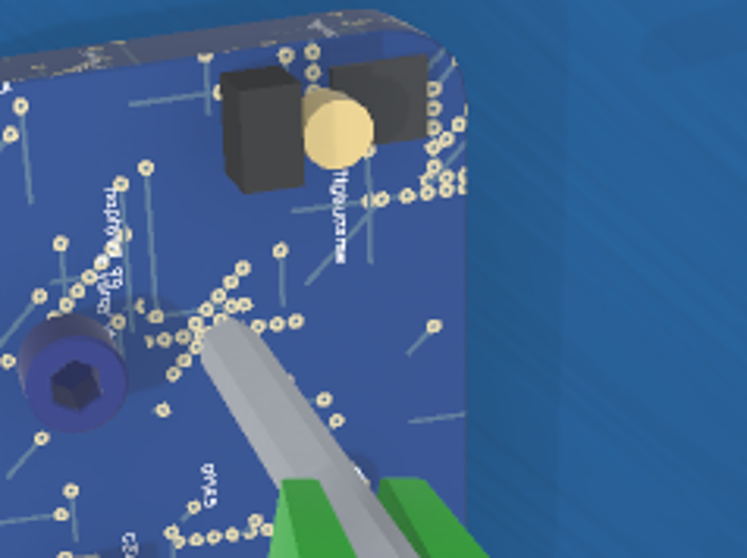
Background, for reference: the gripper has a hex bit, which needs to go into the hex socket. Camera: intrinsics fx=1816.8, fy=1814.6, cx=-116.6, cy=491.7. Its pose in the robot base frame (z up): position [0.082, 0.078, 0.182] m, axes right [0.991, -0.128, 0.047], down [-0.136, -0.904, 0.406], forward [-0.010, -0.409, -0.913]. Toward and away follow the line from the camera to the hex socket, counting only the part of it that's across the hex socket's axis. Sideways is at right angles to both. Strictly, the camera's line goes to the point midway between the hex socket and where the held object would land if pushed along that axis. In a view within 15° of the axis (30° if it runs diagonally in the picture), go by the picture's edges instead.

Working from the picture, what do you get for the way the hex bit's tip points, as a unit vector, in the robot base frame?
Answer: [0.00, 0.00, -1.00]
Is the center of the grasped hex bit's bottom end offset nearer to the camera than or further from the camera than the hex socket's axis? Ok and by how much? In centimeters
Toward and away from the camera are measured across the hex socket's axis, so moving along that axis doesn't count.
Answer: Nearer, 0.76 cm
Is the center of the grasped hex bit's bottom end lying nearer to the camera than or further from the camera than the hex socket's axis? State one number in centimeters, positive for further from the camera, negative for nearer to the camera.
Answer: -0.76
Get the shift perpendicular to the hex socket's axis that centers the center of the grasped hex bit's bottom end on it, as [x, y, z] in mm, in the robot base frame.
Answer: [-9.5, -11.9, 0.0]
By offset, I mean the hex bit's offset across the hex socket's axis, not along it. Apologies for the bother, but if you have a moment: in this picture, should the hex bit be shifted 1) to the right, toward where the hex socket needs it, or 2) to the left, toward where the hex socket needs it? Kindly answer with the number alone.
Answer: 2
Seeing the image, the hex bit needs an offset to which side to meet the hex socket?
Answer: The left
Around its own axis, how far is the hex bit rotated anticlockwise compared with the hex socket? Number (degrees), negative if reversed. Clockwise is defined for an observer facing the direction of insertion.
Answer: -8
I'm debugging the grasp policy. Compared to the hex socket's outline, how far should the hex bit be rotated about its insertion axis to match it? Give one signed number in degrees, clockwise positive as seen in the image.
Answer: -8°
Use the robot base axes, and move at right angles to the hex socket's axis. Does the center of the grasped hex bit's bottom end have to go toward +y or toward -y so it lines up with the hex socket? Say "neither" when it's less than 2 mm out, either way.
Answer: -y
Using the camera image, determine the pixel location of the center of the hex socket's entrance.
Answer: (77,386)
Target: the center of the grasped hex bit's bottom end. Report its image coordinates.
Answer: (227,345)
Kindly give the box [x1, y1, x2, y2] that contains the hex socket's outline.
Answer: [52, 362, 101, 410]
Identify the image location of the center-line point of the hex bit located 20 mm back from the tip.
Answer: (290,439)
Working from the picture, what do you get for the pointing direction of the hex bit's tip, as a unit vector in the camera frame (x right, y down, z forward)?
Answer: [-0.05, -0.41, 0.91]
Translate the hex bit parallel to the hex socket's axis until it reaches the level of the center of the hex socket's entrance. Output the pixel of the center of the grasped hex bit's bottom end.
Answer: (167,254)
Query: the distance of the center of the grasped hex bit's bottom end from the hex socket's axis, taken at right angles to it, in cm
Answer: 1.52 cm
